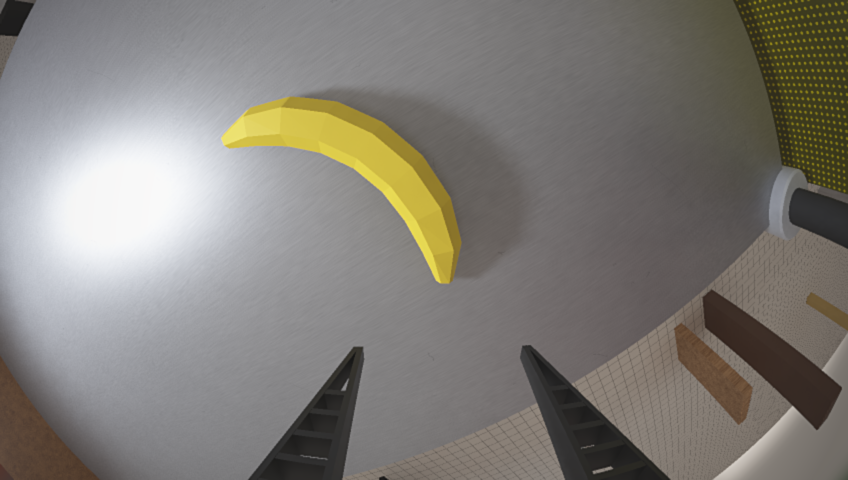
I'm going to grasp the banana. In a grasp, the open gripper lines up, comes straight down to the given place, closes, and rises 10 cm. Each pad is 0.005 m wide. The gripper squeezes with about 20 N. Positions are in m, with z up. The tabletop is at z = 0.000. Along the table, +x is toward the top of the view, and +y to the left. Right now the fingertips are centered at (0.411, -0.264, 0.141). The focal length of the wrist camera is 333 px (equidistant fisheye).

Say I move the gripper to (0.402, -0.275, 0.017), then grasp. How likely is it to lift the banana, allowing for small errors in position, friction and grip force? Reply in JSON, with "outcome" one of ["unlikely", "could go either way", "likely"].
{"outcome": "unlikely"}
